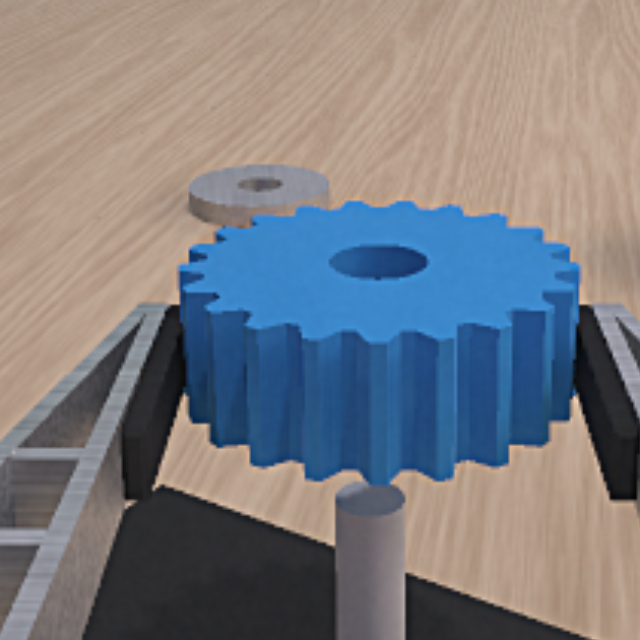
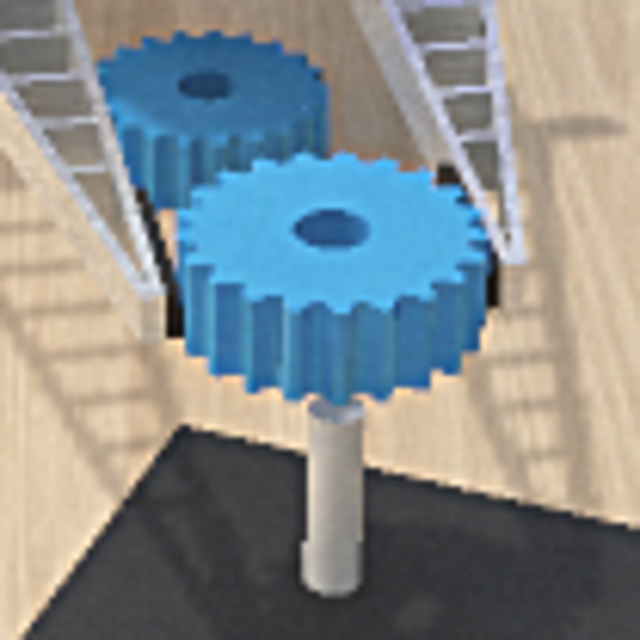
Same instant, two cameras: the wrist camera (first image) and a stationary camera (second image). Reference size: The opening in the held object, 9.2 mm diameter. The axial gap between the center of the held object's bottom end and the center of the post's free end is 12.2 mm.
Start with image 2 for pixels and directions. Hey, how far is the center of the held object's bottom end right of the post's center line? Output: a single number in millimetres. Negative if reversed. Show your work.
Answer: Leading end at (330, 321), post at (336, 407)
Gap along the axis ≈ 12.2 mm
Pushed straight on, it lands at (328, 406)
Its miss has a component of 8.4 px left
Scale that way ≈ 8.24 px/mm
Offset = 8.4 / 8.24 = 1.0 mm
So: -1.0
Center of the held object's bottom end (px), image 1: (379, 386)
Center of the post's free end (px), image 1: (370, 498)
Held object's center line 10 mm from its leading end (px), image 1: (378, 288)
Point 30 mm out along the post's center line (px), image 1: (368, 207)
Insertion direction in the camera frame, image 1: [0.01, 0.96, 0.27]
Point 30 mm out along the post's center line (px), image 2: (341, 191)
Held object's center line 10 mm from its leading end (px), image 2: (331, 248)
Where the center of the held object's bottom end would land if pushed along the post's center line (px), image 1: (379, 500)
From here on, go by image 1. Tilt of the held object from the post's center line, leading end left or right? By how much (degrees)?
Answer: 0 degrees
